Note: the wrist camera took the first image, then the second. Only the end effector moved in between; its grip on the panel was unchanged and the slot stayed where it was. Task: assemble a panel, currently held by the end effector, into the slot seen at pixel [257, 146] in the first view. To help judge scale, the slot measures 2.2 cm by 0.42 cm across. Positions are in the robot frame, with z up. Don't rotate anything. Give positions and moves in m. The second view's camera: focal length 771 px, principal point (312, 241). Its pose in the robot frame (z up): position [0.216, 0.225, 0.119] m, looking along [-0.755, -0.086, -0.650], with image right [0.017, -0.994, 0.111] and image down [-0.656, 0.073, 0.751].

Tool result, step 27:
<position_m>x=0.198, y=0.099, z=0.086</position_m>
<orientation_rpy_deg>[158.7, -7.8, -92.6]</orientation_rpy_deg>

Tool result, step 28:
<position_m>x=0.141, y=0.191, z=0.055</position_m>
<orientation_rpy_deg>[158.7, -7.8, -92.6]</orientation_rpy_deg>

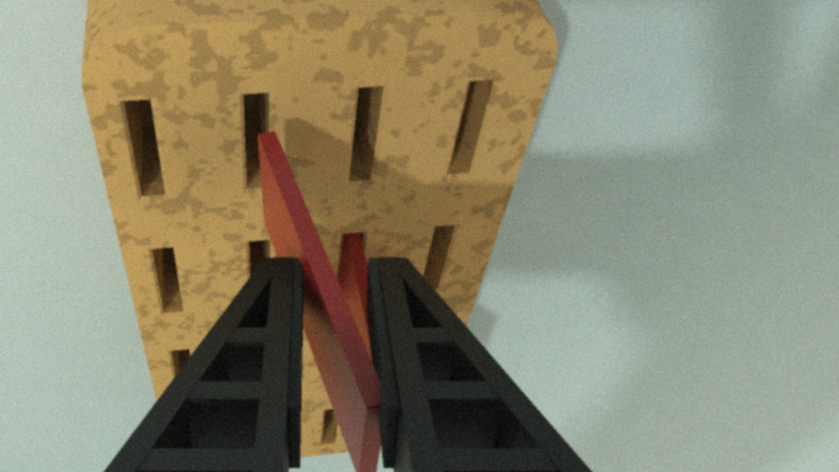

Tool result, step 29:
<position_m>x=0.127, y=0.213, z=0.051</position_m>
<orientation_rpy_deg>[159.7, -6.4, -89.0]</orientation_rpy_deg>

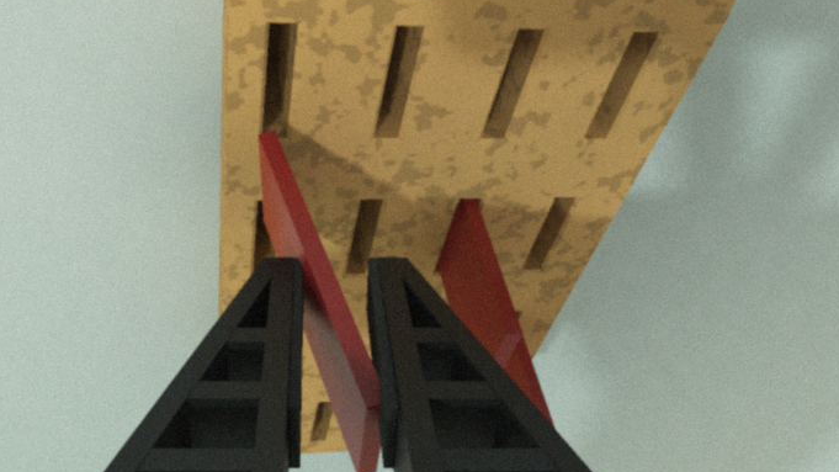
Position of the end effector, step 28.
x=0.141, y=0.191, z=0.055
